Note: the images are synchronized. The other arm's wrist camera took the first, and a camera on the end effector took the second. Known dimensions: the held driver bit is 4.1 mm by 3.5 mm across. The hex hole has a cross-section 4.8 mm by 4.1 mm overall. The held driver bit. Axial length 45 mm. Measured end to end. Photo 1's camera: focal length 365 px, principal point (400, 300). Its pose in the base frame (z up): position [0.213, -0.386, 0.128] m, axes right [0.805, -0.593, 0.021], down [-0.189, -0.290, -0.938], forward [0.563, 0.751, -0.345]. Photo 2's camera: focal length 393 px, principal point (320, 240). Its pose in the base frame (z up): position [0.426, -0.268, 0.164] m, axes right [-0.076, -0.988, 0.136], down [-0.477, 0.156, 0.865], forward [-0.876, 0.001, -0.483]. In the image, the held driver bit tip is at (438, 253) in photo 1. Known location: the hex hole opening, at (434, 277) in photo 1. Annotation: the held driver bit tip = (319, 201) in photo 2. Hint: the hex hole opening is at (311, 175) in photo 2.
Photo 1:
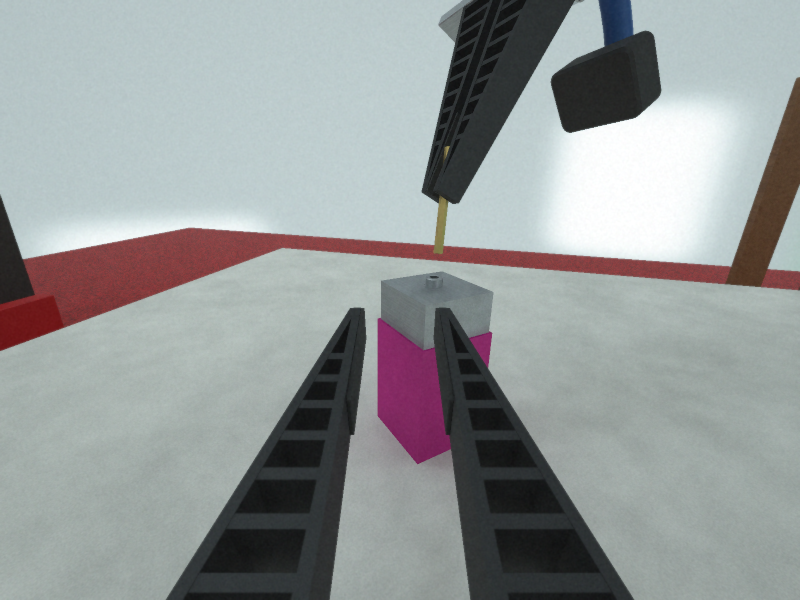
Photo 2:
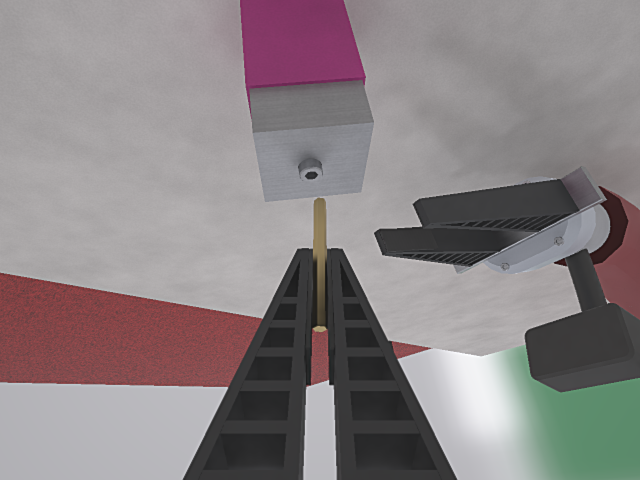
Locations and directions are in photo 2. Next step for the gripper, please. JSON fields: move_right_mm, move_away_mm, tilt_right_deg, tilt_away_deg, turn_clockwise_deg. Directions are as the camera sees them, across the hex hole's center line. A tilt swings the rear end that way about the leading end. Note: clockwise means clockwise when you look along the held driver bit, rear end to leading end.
{"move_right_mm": -1.4, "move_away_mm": 0.3, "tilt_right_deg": 7, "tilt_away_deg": 10, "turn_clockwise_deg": -11}

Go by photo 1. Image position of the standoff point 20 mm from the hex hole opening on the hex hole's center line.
(436, 232)

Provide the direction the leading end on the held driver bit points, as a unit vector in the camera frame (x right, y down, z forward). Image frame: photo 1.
[-0.09, 0.99, 0.15]

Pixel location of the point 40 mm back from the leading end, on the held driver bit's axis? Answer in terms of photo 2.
(319, 312)

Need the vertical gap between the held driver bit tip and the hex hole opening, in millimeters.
11 mm

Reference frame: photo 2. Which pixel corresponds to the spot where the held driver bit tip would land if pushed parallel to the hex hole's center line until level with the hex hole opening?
(315, 174)

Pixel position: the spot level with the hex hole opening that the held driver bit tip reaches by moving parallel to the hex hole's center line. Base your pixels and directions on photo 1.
(436, 277)

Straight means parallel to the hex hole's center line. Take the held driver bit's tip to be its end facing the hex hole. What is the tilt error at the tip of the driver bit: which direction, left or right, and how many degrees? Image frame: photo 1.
Left, 3°
